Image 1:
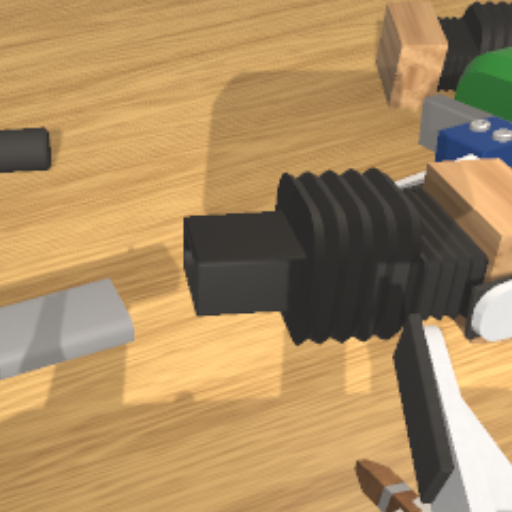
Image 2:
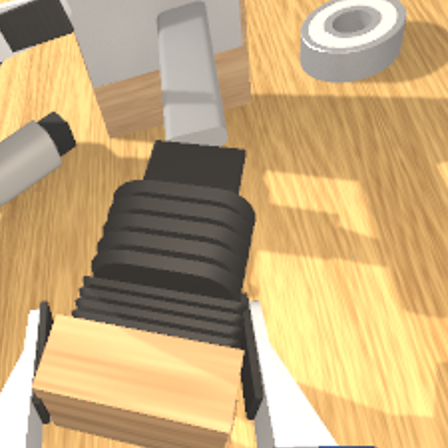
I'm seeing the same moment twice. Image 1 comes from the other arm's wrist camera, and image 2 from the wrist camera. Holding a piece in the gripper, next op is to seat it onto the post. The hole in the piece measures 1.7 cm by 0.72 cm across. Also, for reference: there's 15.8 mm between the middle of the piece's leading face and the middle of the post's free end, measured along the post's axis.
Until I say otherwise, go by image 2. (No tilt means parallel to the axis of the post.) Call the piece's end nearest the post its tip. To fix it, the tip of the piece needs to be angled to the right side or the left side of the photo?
It needs to be angled to the left side.

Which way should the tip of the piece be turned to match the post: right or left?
Left

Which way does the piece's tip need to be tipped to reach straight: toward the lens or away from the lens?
Away from the lens, by 2°.

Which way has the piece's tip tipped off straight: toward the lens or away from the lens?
Toward the lens, by 2°.

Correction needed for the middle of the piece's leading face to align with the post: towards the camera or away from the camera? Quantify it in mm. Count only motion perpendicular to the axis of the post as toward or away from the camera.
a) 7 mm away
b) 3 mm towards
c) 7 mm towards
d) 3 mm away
a

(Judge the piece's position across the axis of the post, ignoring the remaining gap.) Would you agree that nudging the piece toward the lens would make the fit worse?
Yes

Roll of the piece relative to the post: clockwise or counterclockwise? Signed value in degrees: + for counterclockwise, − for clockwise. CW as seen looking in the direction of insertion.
-11

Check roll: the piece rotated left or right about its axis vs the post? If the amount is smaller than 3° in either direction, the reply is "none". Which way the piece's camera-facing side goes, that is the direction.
Right
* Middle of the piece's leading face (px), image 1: (189,265)
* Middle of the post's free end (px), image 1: (120,309)
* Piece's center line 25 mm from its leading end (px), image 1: (308,257)
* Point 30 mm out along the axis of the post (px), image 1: (249,272)
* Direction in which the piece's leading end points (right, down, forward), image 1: [-1.00, 0.06, -0.02]
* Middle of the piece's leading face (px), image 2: (198,162)
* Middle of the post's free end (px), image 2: (196,142)
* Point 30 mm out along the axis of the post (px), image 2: (206,223)
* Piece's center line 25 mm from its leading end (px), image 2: (177,243)
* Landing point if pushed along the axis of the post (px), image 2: (193,121)
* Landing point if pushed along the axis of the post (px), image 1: (118,284)
